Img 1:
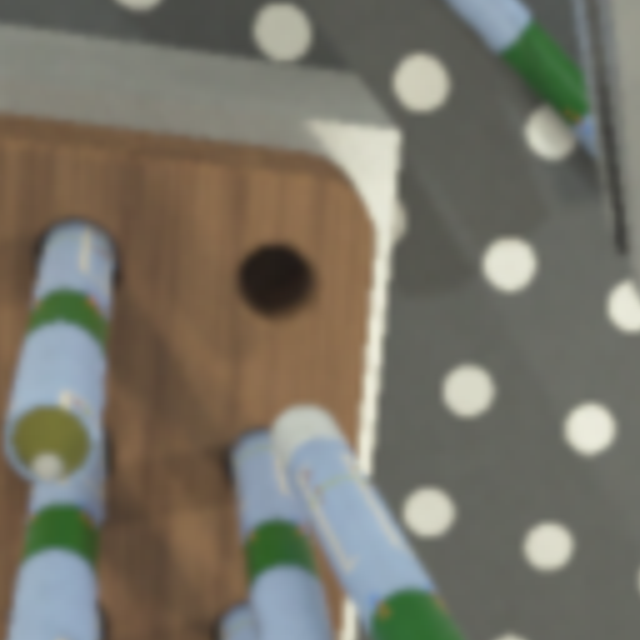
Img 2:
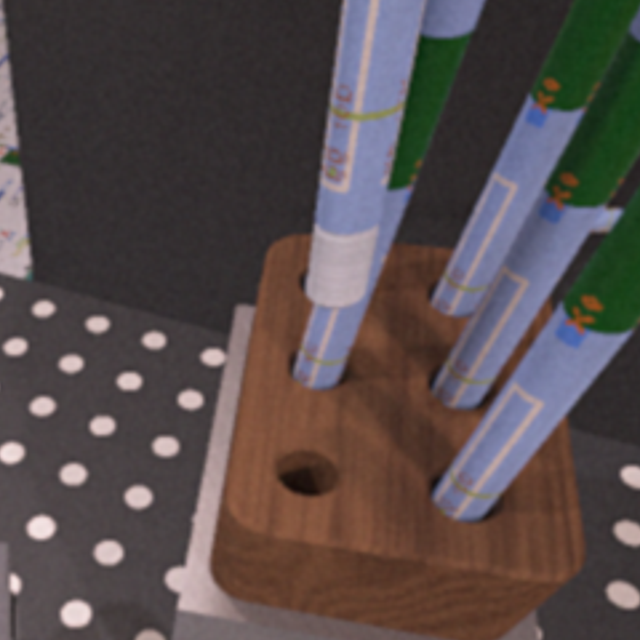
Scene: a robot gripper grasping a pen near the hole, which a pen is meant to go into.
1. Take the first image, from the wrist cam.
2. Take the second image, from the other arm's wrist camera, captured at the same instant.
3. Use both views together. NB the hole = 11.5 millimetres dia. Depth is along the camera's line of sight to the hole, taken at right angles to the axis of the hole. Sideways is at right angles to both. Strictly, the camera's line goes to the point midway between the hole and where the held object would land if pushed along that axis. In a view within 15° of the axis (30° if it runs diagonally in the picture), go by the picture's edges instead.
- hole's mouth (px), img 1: (276, 284)
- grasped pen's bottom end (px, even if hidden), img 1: (303, 435)
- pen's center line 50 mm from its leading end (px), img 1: (384, 580)
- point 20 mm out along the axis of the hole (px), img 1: (284, 314)
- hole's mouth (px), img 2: (308, 469)
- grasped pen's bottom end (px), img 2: (334, 295)
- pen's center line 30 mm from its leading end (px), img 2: (369, 87)
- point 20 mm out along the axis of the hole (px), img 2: (339, 390)
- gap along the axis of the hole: 26.1 mm
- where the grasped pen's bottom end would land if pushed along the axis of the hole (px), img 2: (297, 408)
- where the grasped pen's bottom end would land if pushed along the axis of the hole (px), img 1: (291, 388)
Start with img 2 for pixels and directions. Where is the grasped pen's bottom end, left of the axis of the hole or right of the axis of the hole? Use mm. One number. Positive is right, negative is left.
-6.0
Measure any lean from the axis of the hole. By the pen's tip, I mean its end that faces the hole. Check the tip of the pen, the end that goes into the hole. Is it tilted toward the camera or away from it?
Toward the camera
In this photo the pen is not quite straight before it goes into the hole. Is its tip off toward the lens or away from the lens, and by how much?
Toward the lens, 2.6°
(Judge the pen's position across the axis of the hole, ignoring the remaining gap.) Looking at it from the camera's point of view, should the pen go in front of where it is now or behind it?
front
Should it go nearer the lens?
Yes
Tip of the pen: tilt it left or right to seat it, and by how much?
Left by 8.2°
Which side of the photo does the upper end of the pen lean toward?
The left.
